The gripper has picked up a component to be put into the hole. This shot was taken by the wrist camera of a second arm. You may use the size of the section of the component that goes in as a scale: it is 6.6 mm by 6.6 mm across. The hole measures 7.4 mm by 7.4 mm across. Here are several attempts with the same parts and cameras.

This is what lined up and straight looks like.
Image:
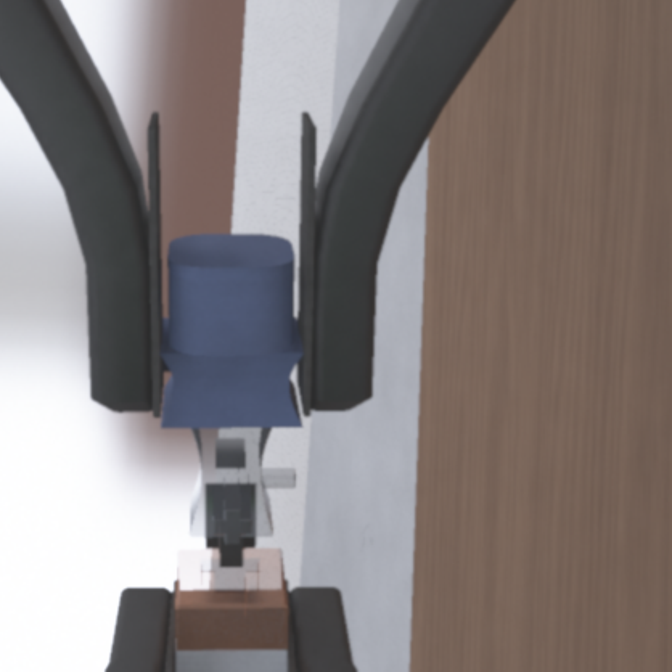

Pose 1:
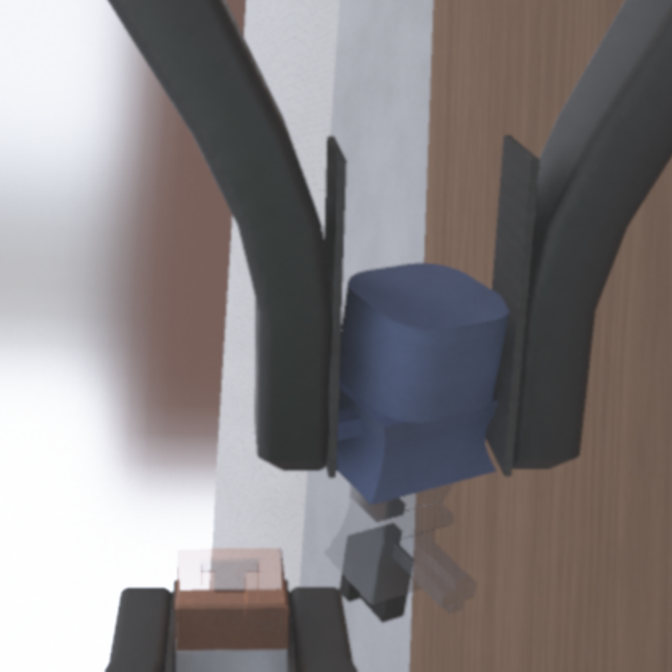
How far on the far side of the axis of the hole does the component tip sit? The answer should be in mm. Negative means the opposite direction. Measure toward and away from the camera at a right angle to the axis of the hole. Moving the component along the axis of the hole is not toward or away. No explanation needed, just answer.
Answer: -10
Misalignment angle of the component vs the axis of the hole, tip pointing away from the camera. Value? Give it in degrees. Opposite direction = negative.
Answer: 7.1
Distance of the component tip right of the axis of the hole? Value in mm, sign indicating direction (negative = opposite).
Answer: 18
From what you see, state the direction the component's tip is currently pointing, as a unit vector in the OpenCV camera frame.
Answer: [-0.08, 0.91, 0.41]

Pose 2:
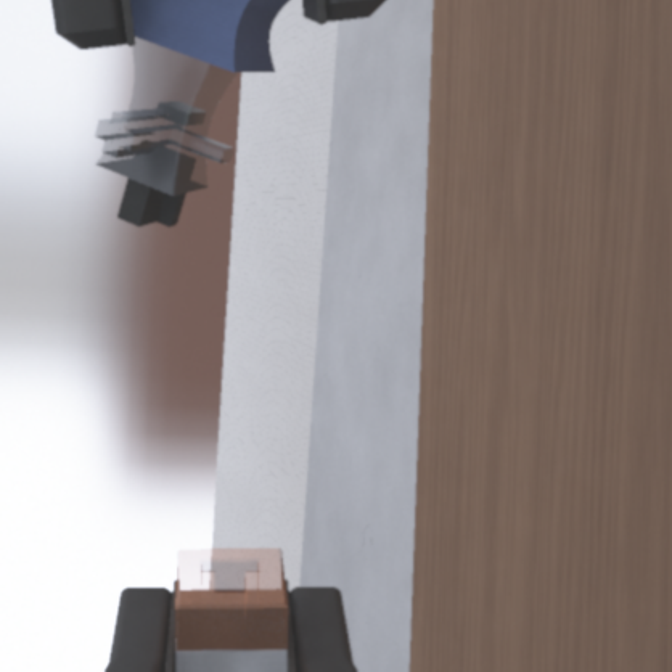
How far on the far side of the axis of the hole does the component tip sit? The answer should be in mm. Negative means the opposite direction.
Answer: 1
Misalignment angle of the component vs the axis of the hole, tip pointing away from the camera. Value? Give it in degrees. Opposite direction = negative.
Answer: 0.9
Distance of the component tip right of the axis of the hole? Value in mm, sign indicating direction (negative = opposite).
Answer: -10
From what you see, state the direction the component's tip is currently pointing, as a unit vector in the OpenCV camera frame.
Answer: [-0.29, 0.91, 0.29]

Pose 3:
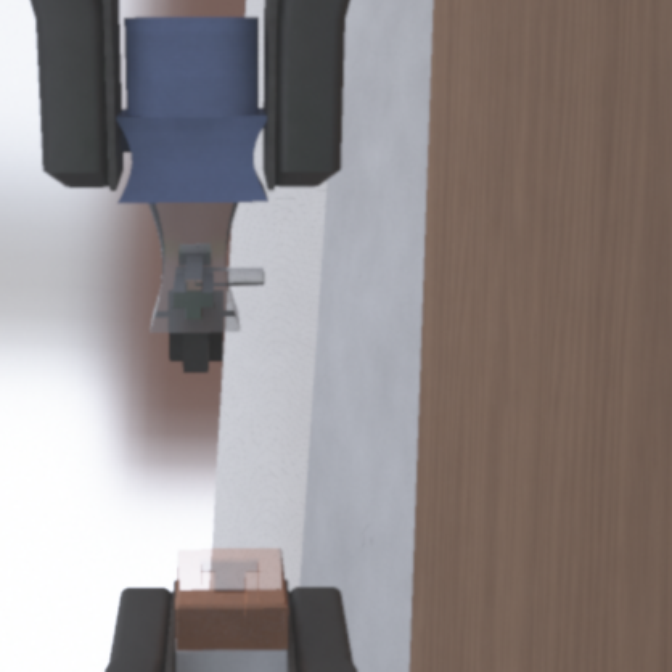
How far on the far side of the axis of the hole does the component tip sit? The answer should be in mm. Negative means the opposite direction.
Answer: -2
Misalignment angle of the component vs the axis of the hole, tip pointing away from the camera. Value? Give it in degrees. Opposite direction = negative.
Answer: -4.6
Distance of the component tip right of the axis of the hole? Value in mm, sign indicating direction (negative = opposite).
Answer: -4
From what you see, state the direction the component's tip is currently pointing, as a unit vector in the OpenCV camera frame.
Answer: [0.01, 0.98, 0.22]

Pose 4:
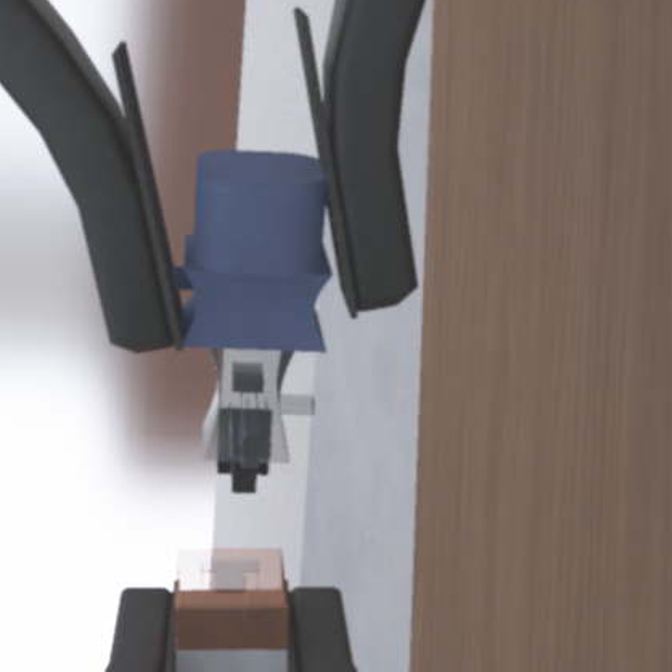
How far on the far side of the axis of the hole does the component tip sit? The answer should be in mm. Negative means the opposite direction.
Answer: 0
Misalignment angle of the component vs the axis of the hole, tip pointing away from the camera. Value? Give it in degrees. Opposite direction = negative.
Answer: 2.6
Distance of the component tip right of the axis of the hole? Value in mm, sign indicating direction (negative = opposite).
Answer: 2
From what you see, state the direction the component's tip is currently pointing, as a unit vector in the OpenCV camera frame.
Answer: [-0.05, 0.94, 0.34]

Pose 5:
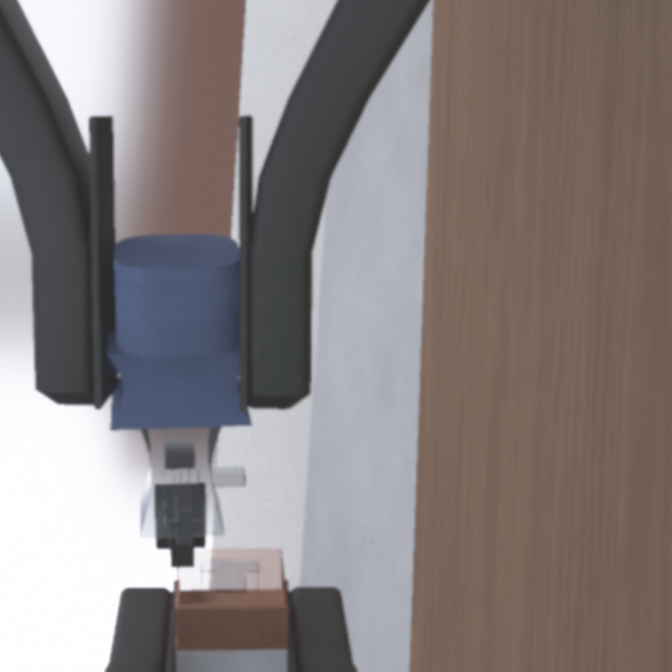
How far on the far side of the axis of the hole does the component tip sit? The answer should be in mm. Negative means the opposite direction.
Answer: 0
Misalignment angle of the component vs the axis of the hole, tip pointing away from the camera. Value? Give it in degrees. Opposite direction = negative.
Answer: 0.0
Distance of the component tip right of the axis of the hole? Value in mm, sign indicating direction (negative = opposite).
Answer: -6
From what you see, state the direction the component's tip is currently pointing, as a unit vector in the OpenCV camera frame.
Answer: [0.00, 0.96, 0.29]

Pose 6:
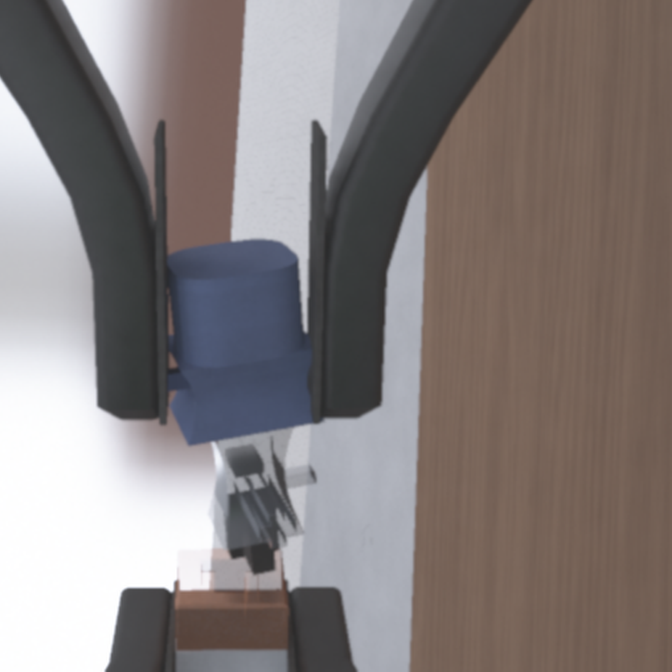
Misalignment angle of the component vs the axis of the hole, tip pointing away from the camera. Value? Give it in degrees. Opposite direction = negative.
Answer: 0.0
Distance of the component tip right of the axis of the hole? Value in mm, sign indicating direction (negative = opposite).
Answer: 4
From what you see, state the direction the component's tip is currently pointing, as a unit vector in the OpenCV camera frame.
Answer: [0.09, 0.95, 0.29]

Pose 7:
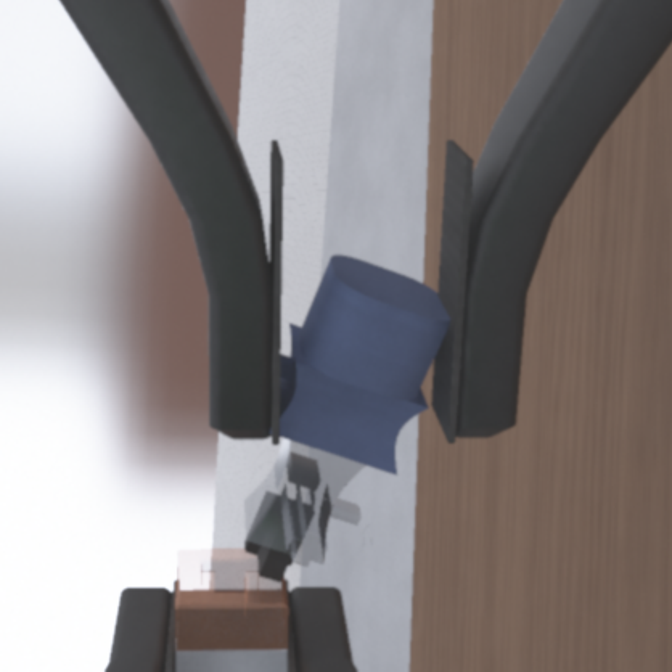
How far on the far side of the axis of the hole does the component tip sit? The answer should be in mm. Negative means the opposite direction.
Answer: 0
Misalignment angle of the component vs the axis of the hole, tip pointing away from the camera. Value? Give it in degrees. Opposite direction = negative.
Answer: 1.2
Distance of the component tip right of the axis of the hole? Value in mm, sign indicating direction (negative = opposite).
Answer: 5
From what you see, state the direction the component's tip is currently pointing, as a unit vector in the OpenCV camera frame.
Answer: [-0.35, 0.89, 0.30]
